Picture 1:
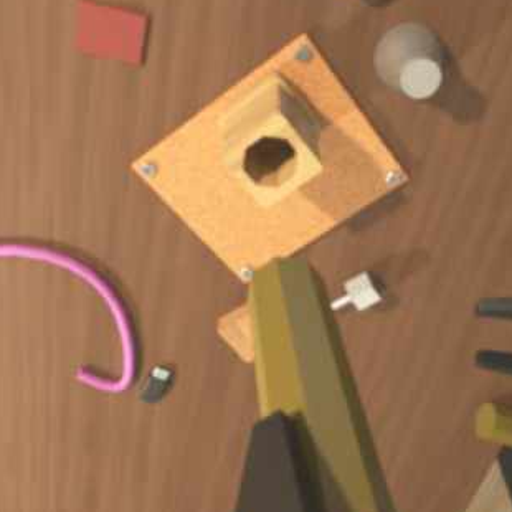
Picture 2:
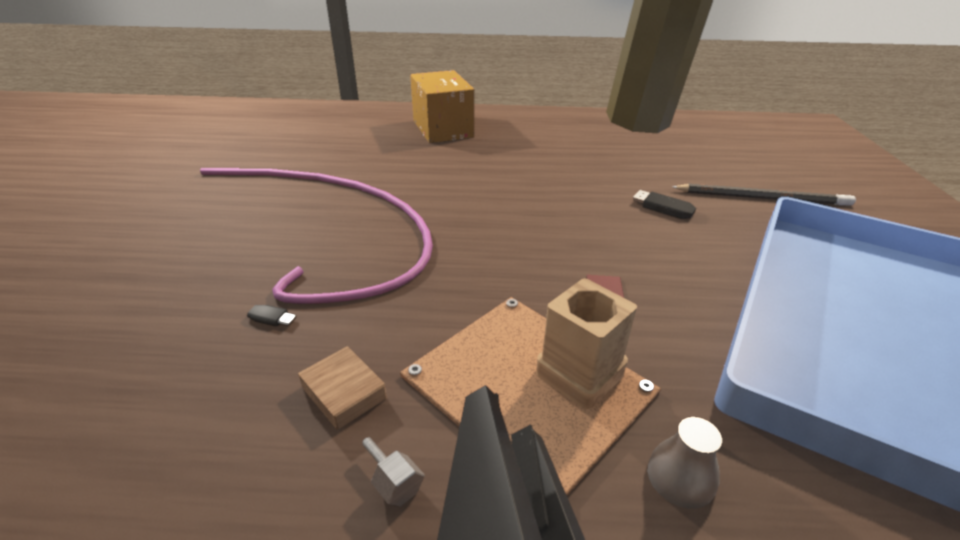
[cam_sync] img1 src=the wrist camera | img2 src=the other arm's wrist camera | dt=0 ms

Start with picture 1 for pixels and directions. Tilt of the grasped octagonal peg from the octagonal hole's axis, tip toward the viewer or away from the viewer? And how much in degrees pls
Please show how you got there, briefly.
If it were straight, the grasped octagonal peg would be seen about 36° from end-on
It's seen about 33° from end-on
Its back end leans 36 - 33 = 3° toward the viewer, so its tip points away from the viewer
Answer: away, 3°

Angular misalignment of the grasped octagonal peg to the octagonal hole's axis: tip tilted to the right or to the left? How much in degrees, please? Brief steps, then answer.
Tip at (285, 289)
50 mm back along its center line: (311, 411)
If it were straight, that would be at (292, 421)
The difference has a component of 19.0 px to the right
At about 4.52 px/mm, that's 19.0 / 4.52 = 4.2 mm
Its back end leans asin(4.2 / 50) = 5° that way, so its tip points to the left
Answer: left, 5°

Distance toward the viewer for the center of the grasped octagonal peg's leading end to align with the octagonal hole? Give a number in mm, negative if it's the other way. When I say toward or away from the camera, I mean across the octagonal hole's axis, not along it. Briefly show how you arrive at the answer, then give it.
Picture 1: tip at (285, 289), octagonal hole at (271, 162)
Picture 2: tip at (637, 119), octagonal hole at (592, 305)
Let g be the gap along the axis, d the offset away from picture 1's camera, and s the offset to the right in picture 1
s ≈ 2.8 mm
In picture 1 it looks 35.5 mm out along the axis: 0.43 g + 0.9 d - 0.01 s = 35.5
In picture 2 it looks 66.9 mm out along the axis: 0.77 g - 0.29 d - 0.56 s = 66.9
Solving: g = 88.0 mm, d = -2.5 mm
Answer: -2.5
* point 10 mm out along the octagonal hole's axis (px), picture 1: (271, 174)
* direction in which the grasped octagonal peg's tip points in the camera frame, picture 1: [-0.11, -0.51, 0.86]
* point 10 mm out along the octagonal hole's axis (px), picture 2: (595, 288)
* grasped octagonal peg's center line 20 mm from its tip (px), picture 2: (654, 60)
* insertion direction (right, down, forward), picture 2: [-0.01, 0.80, 0.60]
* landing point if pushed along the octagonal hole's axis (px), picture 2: (599, 309)
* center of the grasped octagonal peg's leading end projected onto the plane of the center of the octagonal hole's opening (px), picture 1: (278, 156)
